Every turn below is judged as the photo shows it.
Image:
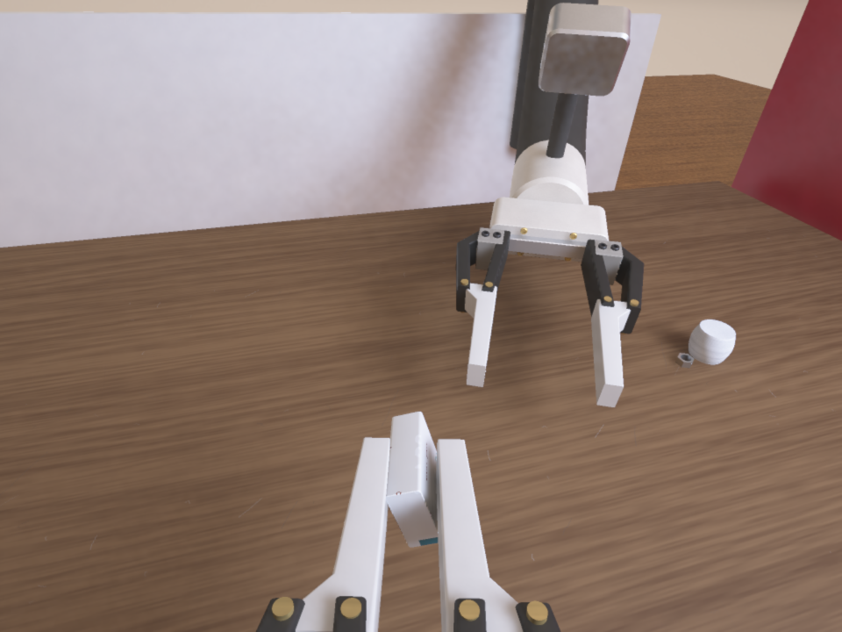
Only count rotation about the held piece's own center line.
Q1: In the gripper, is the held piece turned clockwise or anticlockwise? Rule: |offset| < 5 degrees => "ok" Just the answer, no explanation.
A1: anticlockwise
